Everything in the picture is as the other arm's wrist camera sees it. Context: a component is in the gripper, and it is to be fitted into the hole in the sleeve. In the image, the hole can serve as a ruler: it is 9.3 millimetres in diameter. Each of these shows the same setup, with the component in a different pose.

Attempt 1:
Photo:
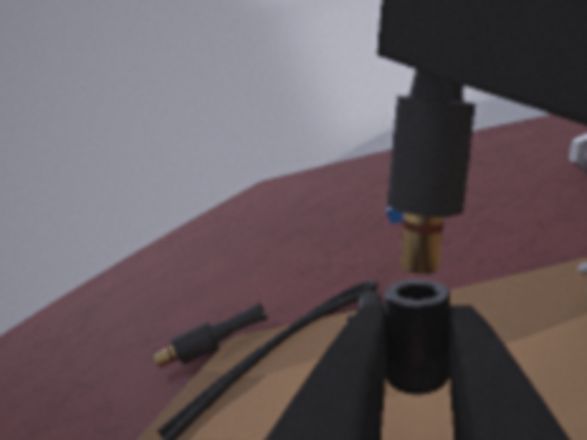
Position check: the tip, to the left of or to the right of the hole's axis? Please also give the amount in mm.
Right, 0.4 mm

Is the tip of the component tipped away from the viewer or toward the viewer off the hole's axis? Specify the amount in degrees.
Toward, 1 deg

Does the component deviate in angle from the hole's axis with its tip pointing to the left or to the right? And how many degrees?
Left, 5 deg

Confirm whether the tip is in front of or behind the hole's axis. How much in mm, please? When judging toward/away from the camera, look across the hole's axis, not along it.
In front, 3.7 mm
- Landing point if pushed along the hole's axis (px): (419, 297)
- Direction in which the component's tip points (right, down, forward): [-0.10, 0.95, 0.29]

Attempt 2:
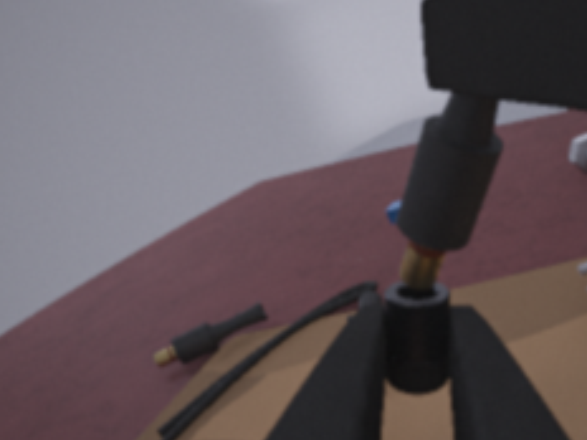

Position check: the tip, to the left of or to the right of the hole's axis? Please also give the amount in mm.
0.0 mm

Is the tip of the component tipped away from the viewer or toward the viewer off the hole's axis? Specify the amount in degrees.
Away, 15 deg

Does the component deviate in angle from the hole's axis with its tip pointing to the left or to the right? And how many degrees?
Left, 14 deg

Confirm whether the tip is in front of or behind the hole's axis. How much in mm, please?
0.0 mm
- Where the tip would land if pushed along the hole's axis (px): (417, 291)
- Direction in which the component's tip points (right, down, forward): [-0.25, 0.81, 0.53]

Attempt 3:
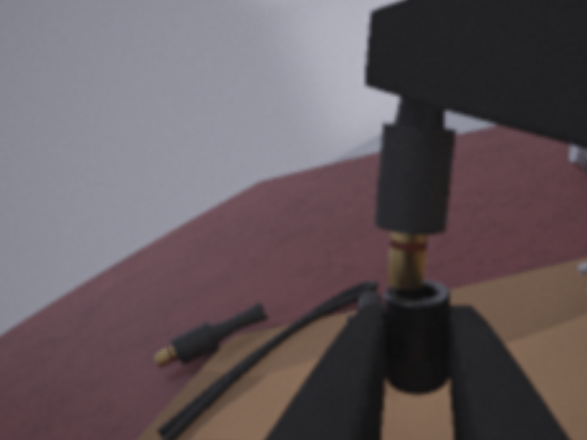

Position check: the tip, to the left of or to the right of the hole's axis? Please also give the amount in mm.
Left, 2.9 mm

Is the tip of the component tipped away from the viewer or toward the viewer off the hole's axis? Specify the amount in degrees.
Toward, 5 deg

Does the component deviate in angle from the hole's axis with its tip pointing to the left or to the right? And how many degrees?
Left, 5 deg

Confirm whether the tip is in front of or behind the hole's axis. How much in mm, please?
Behind, 2.5 mm
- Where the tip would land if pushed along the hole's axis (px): (405, 287)
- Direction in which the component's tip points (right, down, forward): [-0.09, 0.97, 0.22]

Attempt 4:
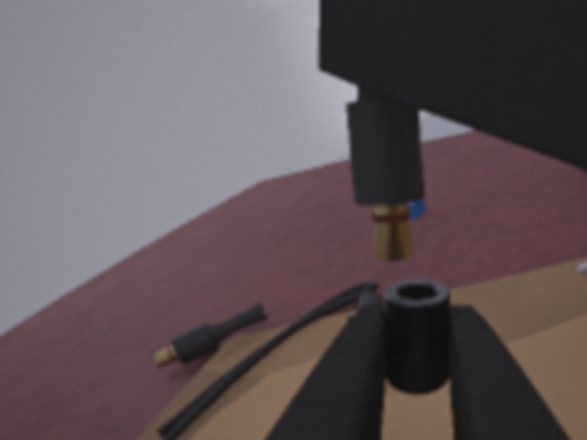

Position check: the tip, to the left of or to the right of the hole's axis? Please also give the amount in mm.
Left, 5.3 mm

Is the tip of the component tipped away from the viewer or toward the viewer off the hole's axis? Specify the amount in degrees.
Toward, 4 deg

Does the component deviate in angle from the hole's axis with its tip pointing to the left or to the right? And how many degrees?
Right, 4 deg

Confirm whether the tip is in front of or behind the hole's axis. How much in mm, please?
Behind, 6.0 mm
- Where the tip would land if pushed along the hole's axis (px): (394, 281)
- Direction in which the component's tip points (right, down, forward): [0.07, 0.97, 0.24]

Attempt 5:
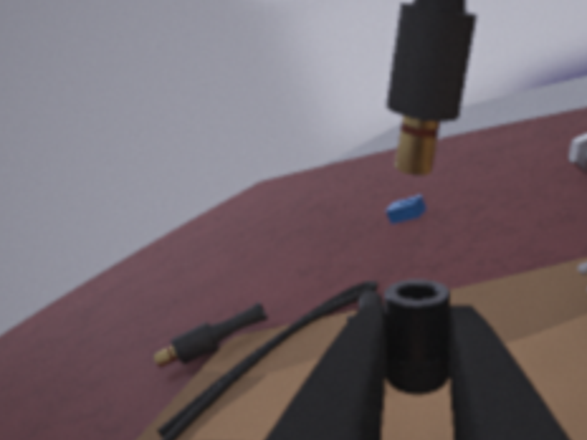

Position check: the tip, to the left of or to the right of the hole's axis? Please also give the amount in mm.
Left, 0.9 mm

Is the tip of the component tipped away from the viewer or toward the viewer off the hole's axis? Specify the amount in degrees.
Away, 8 deg

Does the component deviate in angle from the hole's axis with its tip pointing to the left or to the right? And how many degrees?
Left, 9 deg

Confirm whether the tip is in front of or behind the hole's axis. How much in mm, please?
Behind, 7.6 mm
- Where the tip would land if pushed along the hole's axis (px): (413, 278)
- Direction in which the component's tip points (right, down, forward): [-0.15, 0.89, 0.44]

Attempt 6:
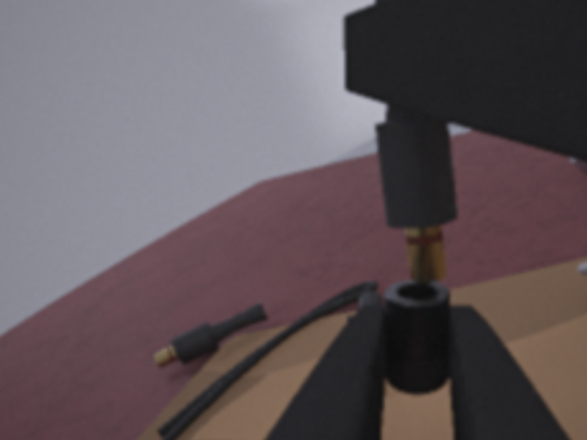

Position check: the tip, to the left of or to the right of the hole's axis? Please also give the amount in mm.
Right, 2.6 mm

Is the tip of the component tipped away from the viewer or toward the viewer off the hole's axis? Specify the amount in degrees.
Toward, 4 deg

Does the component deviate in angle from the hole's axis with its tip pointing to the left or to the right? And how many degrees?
Right, 6 deg

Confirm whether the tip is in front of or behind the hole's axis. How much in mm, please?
Behind, 3.6 mm
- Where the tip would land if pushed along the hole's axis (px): (428, 285)
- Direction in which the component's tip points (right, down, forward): [0.11, 0.96, 0.25]

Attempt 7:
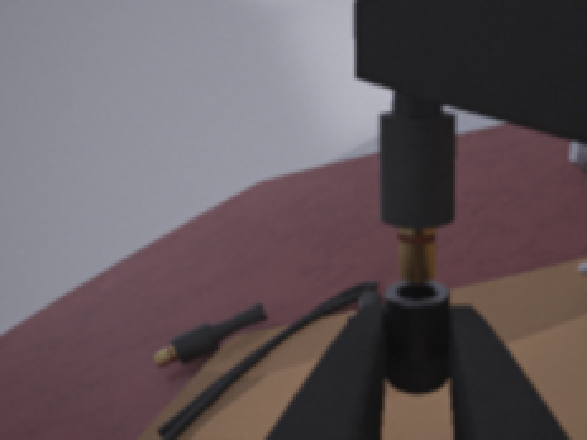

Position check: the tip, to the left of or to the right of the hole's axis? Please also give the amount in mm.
0.0 mm

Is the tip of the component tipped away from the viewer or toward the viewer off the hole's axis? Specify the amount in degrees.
0 deg

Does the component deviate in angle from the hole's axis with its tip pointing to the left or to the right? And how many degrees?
0 deg

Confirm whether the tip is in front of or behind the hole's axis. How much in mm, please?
0.0 mm
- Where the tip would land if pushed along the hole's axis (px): (417, 291)
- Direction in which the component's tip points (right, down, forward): [0.00, 0.95, 0.31]

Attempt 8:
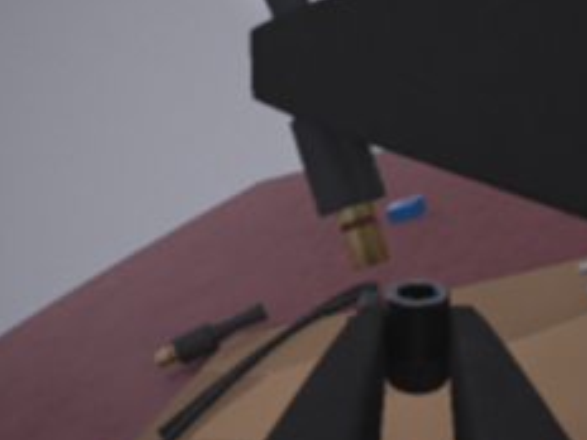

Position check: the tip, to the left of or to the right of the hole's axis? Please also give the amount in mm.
Left, 10.4 mm

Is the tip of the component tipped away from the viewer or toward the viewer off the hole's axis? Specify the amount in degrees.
Toward, 15 deg

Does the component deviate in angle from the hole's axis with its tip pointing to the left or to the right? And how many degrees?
Right, 17 deg

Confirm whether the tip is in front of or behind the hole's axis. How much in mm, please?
Behind, 2.6 mm
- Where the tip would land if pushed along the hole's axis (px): (372, 287)
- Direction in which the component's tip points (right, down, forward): [0.31, 0.95, 0.06]
